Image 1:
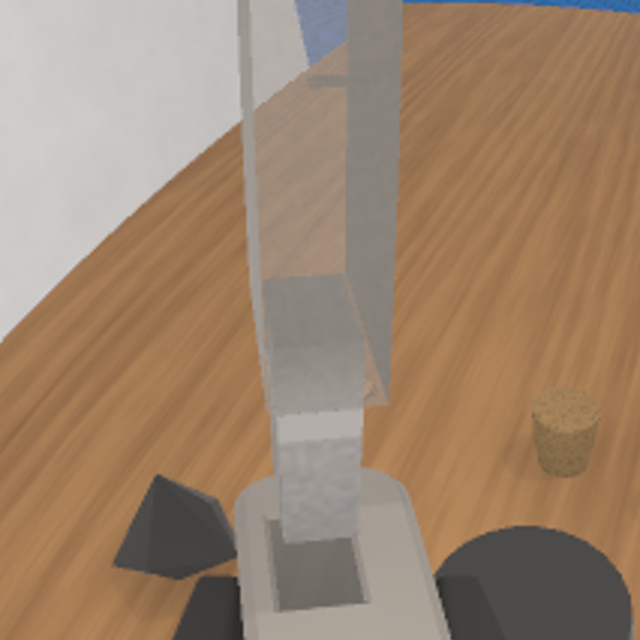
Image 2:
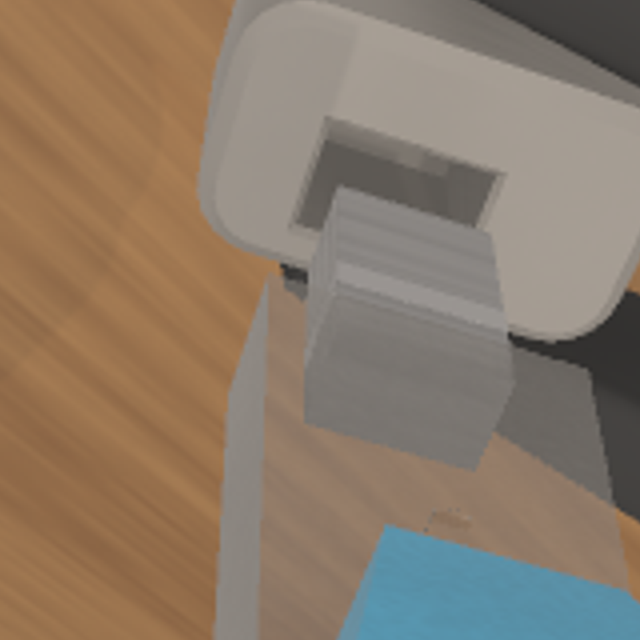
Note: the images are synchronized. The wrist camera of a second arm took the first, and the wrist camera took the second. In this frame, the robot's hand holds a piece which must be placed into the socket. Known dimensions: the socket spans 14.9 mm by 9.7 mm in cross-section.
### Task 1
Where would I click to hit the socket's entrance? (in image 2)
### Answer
(395, 203)
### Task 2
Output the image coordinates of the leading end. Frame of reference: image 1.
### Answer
(313, 500)
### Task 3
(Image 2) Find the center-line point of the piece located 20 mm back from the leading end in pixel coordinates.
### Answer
(406, 372)
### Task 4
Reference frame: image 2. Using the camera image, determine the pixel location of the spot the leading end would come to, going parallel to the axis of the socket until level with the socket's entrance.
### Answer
(395, 203)
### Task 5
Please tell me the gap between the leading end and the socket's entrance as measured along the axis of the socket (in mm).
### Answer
9
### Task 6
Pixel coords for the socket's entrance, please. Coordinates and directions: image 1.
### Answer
(314, 555)
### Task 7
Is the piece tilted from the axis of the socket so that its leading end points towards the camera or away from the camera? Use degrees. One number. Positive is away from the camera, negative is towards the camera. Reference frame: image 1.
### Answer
0
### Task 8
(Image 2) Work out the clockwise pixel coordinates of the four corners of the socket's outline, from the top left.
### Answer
(330, 124), (497, 178), (456, 277), (295, 227)
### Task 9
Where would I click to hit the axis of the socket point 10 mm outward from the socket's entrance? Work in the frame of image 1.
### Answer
(313, 493)
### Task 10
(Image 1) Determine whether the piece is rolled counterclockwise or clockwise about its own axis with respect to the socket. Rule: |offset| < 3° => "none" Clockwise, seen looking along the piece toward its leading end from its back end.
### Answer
none
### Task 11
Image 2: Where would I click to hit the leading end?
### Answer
(398, 249)
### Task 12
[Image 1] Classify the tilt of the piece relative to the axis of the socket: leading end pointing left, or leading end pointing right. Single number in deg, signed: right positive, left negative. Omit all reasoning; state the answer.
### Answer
0
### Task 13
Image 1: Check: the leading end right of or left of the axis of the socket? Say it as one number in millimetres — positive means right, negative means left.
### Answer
0
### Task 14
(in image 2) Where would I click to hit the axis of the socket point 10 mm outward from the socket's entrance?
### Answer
(399, 255)
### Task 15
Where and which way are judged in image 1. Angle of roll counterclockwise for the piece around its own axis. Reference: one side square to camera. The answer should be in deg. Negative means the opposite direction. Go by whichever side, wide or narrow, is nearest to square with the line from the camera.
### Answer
6
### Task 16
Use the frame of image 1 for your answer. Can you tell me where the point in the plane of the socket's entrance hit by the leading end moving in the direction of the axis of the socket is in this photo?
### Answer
(314, 555)
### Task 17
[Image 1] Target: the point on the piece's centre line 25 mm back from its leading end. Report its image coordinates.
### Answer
(310, 301)
